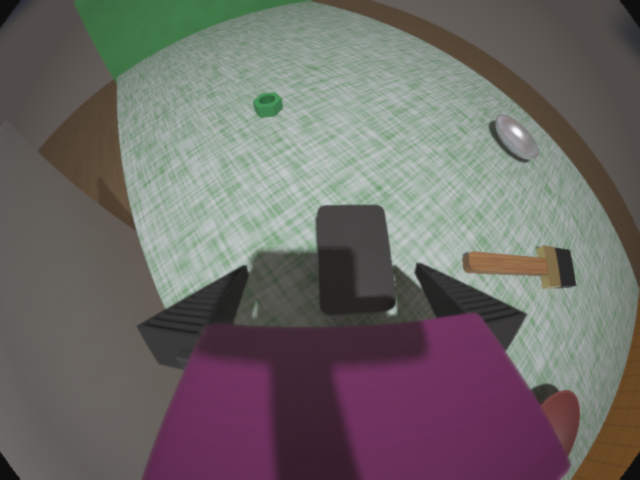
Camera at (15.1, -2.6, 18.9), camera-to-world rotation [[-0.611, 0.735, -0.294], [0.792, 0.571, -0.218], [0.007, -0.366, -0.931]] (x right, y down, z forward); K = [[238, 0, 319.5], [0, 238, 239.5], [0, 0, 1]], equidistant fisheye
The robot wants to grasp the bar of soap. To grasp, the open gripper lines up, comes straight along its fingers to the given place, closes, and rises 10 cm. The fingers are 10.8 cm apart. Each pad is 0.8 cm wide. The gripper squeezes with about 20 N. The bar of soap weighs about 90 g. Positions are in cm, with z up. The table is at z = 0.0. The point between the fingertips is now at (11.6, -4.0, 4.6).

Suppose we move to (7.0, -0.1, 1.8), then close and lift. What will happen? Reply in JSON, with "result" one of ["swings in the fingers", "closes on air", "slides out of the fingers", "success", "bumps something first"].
{"result": "bumps something first"}
